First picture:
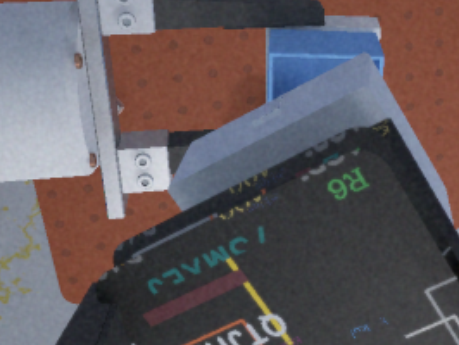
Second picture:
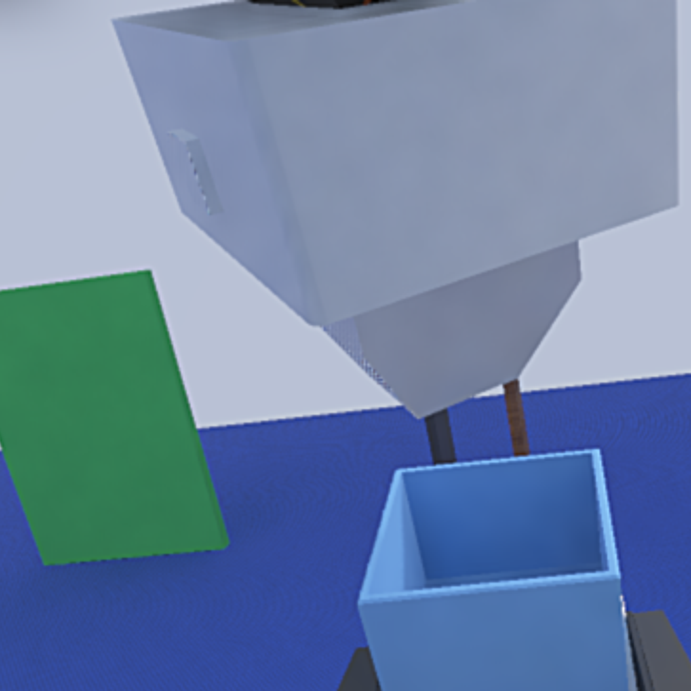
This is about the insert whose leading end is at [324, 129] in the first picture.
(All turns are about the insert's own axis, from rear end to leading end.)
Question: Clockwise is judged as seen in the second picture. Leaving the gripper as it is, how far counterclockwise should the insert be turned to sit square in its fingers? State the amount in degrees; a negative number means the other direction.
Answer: -24.6

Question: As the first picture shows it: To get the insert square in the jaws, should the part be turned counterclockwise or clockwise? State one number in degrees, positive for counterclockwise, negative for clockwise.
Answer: -24.6

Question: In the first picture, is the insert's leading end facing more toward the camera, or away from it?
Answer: away
